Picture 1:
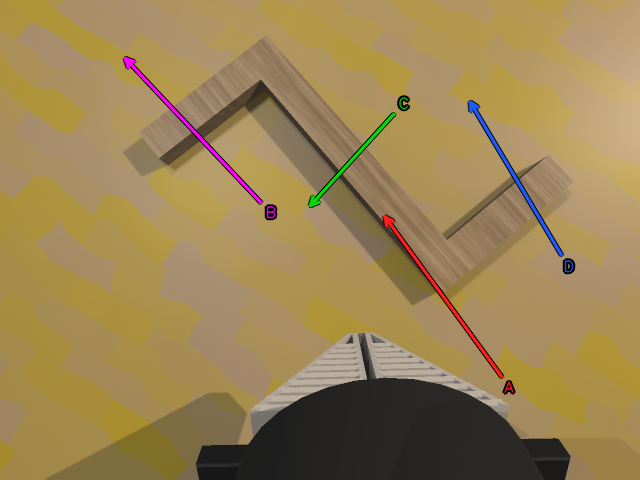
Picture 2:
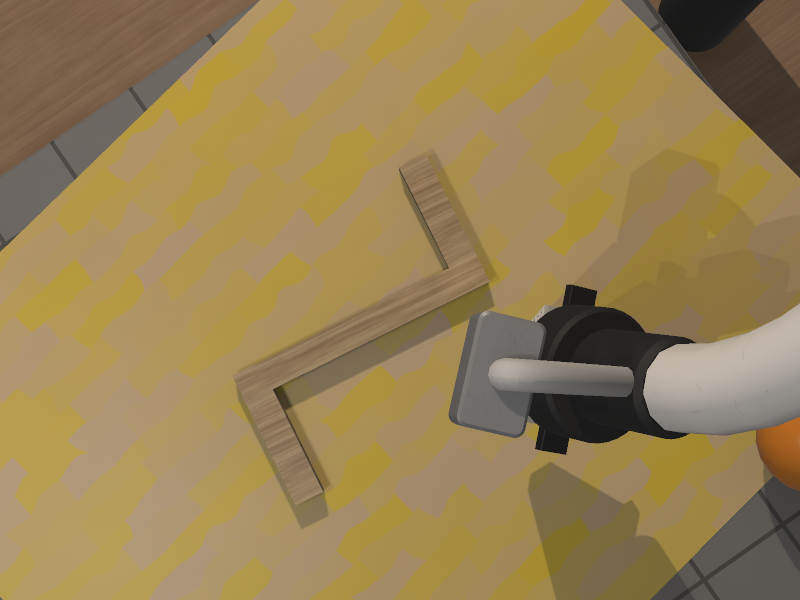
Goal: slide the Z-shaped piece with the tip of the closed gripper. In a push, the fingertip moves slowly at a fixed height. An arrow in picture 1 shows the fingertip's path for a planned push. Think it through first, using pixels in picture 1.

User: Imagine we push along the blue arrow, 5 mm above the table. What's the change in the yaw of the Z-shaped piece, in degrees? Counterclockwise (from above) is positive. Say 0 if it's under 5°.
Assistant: Center of mass: (350, 160)
Path: (561, 254) to (470, 102)
Looking along the push, its line passes 70 mm right of the center of mass.
Pushing on the right turns it counterclockwise.
Answer: 25
